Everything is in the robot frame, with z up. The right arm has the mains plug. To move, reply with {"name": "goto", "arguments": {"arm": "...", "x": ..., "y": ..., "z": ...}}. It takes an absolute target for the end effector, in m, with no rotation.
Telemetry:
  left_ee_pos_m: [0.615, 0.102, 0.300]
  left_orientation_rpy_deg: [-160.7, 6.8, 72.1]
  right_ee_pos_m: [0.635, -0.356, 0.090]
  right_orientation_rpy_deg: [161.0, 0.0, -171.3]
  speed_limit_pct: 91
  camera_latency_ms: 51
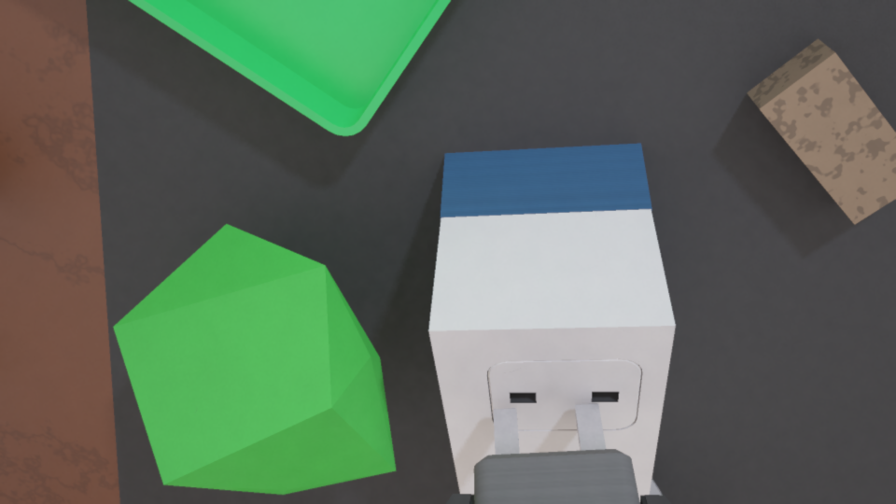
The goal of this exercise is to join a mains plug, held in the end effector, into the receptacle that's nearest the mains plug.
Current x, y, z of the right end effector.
[0.635, -0.356, 0.090]
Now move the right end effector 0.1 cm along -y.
{"name": "goto", "arguments": {"arm": "right", "x": 0.635, "y": -0.357, "z": 0.090}}
